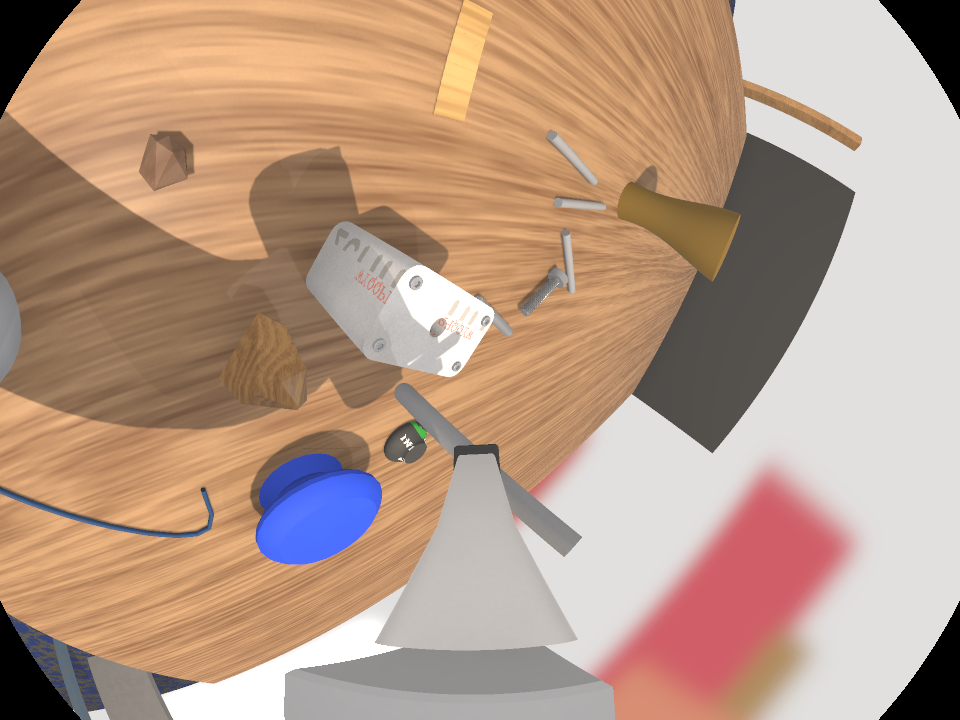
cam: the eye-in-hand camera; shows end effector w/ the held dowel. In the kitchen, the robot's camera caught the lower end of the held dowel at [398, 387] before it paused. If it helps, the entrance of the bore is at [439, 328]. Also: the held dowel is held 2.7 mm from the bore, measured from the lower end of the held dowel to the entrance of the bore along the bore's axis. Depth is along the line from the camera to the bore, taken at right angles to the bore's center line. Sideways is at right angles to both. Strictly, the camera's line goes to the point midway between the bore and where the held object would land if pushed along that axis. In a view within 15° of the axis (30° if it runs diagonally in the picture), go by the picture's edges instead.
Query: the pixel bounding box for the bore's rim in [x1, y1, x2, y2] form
[430, 318, 447, 337]
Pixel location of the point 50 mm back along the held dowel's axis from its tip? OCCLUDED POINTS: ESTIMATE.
[506, 490]
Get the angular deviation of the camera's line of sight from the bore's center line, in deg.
52°
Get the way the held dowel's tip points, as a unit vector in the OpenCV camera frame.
[-0.69, -0.50, 0.53]
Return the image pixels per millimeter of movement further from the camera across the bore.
1.9
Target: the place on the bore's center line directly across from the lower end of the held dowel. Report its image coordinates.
[444, 332]
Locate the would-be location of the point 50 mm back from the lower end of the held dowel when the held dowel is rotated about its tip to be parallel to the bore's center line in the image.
[505, 493]
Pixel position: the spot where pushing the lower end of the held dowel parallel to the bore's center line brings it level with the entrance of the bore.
[394, 383]
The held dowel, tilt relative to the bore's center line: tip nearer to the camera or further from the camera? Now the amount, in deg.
further, 2°
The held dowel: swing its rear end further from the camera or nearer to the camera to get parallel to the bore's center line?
further
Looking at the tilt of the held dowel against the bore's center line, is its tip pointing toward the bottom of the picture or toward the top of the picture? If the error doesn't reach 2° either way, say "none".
none
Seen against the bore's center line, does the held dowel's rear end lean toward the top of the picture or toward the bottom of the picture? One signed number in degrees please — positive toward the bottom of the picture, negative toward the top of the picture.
-1
